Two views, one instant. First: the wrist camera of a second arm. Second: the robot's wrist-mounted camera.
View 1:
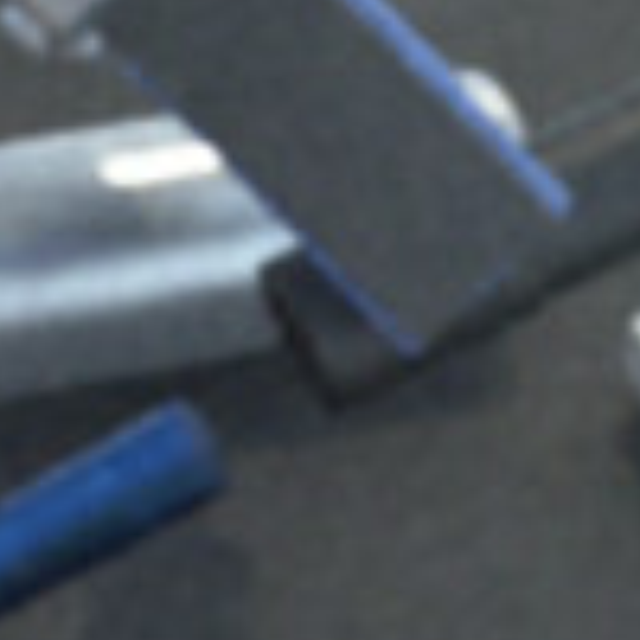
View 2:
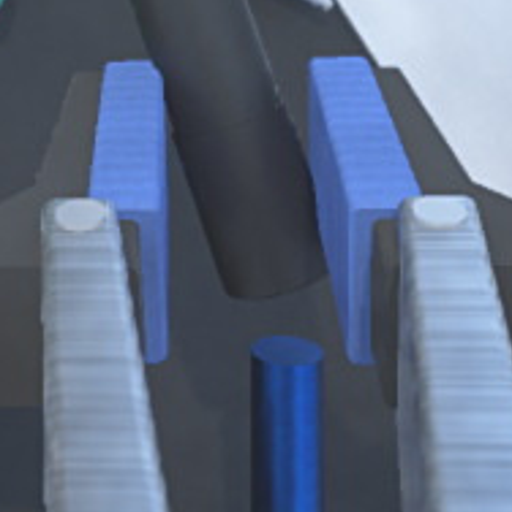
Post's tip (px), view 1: [205, 447]
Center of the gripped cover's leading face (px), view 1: [294, 340]
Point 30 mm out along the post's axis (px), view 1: [521, 271]
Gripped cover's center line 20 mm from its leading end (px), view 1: [505, 236]
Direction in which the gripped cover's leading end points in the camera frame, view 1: [-0.89, 0.45, -0.08]
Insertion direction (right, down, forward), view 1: [-0.85, 0.46, 0.25]
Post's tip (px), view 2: [286, 350]
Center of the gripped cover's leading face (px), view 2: [282, 274]
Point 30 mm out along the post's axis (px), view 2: [286, 106]
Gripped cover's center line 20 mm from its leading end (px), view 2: [226, 113]
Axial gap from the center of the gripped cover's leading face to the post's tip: 10.8 mm
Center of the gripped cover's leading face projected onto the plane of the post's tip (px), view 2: [282, 364]
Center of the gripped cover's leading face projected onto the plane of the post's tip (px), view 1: [183, 403]
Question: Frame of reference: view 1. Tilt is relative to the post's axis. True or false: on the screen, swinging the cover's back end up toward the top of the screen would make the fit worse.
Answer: False
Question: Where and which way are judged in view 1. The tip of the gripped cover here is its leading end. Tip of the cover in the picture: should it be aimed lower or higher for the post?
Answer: lower
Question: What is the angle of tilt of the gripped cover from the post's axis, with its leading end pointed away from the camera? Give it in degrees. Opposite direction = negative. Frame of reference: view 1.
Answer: -19
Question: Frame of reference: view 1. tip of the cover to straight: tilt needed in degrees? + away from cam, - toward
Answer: +19°
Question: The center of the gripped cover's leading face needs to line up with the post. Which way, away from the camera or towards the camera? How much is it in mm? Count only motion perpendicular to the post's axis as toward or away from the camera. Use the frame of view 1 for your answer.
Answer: 0.9 mm towards
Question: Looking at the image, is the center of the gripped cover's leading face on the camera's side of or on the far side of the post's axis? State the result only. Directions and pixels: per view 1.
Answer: Far side
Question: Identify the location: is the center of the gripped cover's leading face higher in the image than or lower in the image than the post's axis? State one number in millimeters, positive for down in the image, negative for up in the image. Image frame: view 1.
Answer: -4.1
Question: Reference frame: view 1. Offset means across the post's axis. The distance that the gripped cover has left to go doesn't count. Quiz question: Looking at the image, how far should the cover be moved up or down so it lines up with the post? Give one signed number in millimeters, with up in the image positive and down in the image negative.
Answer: -4.1 mm
